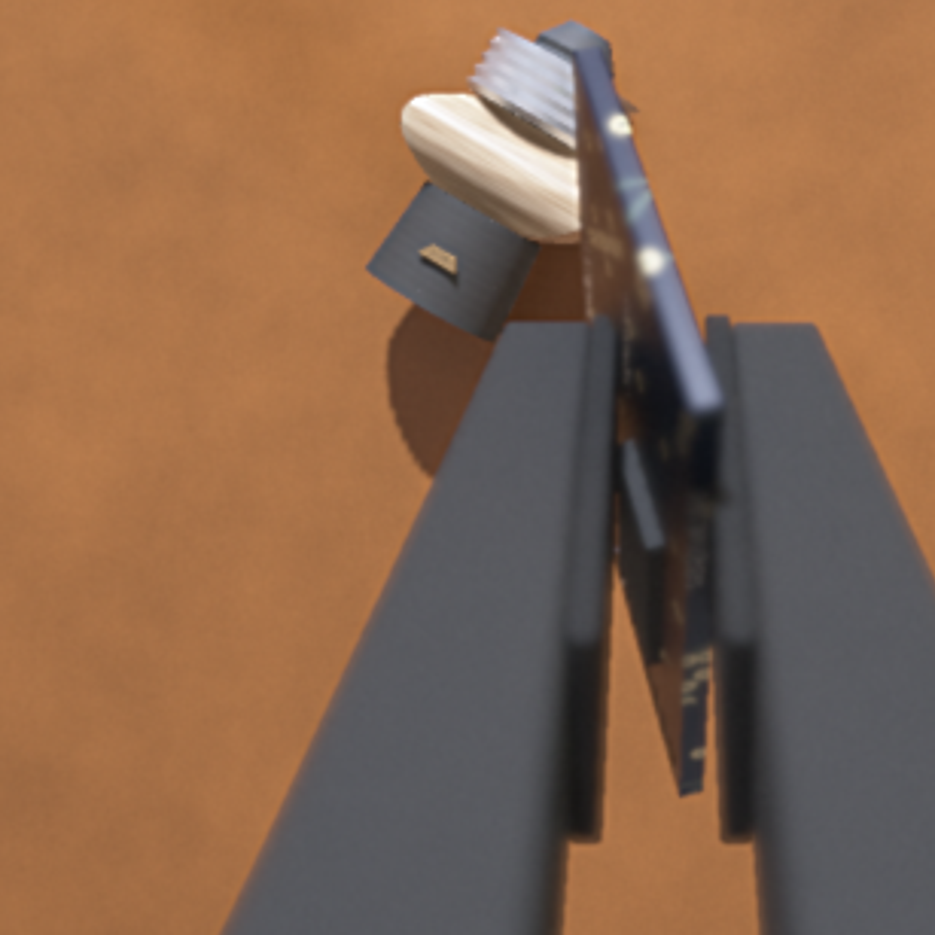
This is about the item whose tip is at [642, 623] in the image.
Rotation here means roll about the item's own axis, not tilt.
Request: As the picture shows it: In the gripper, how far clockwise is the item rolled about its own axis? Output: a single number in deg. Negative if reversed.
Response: -15
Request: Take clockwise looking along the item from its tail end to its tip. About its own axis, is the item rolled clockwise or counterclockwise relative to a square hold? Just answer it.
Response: counterclockwise
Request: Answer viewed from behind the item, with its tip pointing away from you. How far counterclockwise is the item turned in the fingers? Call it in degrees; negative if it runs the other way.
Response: 15
